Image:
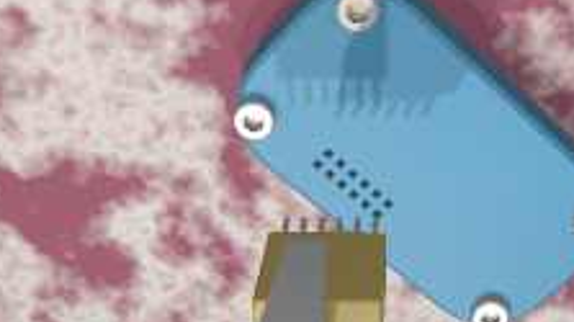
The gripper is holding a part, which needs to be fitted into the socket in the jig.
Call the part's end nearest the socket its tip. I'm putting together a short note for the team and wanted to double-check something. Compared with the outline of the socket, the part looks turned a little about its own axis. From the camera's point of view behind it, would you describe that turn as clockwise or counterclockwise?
Counterclockwise
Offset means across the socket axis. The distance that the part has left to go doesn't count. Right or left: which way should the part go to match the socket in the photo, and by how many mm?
Right, 3 mm
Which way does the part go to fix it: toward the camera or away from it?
Away from the camera, 2 mm.
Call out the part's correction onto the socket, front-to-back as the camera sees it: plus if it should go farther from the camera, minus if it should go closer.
+2 mm
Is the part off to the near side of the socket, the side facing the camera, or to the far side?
near
